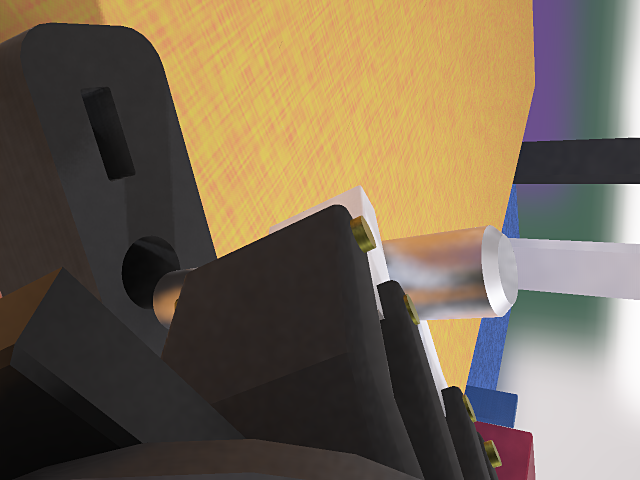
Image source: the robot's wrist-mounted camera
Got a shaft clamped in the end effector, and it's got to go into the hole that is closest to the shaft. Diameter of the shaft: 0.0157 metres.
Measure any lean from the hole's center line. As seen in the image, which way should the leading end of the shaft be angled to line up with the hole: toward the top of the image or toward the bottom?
top
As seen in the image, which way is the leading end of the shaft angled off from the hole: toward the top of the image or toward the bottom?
bottom
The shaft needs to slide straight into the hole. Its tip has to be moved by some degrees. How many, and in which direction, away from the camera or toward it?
4 degrees, toward the camera.
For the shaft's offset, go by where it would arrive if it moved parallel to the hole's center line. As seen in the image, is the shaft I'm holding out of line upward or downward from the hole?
downward
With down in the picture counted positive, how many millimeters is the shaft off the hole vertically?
8 mm
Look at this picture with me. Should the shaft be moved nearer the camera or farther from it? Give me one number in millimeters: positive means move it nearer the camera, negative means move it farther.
+1 mm
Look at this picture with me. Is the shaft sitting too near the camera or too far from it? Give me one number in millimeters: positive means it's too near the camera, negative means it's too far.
-1 mm
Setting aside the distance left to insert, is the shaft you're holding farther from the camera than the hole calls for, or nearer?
Farther
